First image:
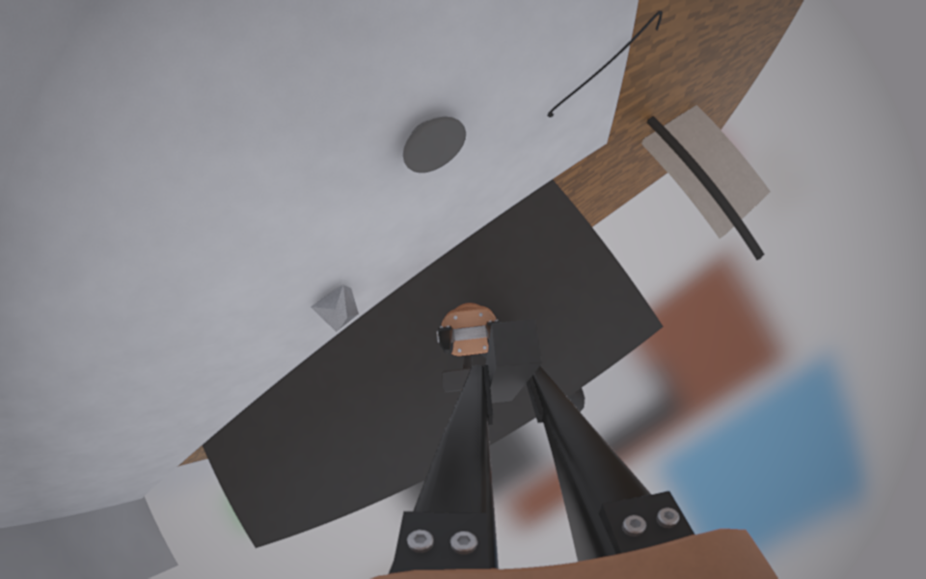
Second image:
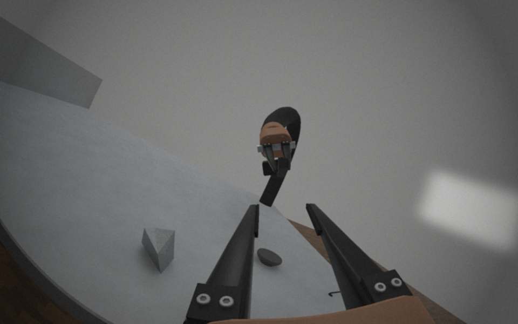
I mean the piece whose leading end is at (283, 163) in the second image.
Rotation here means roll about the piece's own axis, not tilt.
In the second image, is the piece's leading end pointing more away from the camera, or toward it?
Toward

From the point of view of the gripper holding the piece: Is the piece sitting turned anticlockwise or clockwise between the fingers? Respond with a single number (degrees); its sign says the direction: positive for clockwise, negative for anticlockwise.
-4
